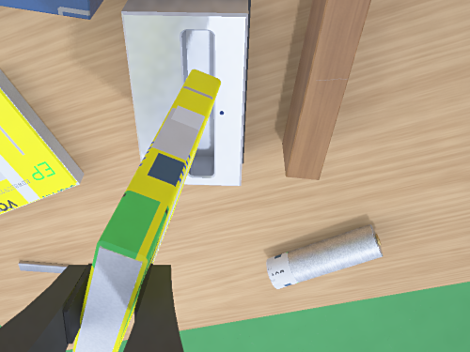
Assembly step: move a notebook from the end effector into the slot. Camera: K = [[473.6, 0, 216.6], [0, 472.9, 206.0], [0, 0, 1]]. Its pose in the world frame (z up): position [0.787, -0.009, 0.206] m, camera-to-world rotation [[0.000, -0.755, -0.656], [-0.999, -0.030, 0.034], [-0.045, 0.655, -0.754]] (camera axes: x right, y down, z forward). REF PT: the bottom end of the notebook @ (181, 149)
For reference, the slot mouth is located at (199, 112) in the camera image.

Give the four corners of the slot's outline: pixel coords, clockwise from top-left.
(181, 31), (213, 31), (214, 177), (188, 176)
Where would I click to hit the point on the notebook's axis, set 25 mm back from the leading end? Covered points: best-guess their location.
(164, 186)
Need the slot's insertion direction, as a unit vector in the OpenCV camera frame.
[0.05, -0.66, 0.75]
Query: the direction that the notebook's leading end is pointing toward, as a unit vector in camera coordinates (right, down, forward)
[0.19, -0.64, 0.74]
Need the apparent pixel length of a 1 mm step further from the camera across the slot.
1.9
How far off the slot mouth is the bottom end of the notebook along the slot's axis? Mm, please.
29.4 mm
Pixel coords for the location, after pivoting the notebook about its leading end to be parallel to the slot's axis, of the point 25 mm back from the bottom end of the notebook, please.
(174, 187)
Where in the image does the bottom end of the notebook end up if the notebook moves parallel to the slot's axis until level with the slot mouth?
(188, 112)
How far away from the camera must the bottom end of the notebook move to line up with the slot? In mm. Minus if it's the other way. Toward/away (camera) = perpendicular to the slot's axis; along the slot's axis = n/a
-1.2
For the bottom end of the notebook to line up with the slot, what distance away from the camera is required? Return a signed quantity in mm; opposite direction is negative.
-1.2
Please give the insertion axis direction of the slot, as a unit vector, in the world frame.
[0.00, 0.00, -1.00]
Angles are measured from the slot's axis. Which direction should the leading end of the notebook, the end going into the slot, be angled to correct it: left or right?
left
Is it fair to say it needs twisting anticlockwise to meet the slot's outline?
Yes
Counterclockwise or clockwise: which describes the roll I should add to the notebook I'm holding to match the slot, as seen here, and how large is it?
Counterclockwise, 18°.
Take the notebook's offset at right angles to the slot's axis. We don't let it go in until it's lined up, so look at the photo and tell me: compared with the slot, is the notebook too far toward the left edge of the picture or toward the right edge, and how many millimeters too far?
Toward the left edge, 5.0 mm
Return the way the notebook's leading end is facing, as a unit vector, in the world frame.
[0.00, -0.15, -0.99]
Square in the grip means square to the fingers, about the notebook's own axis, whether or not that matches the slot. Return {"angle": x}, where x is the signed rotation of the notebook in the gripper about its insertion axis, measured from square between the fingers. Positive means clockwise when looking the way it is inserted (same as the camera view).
{"angle": 18}
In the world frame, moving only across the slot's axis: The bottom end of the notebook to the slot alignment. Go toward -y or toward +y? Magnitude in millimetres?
5.2 mm -y
